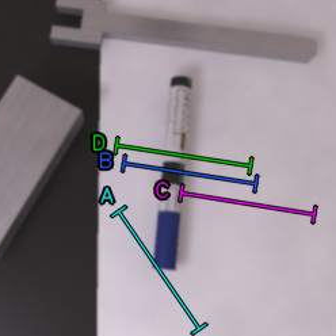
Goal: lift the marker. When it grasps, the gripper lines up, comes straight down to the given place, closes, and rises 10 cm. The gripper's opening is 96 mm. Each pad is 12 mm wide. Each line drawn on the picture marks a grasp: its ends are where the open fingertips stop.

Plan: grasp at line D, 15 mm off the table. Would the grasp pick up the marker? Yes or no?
No
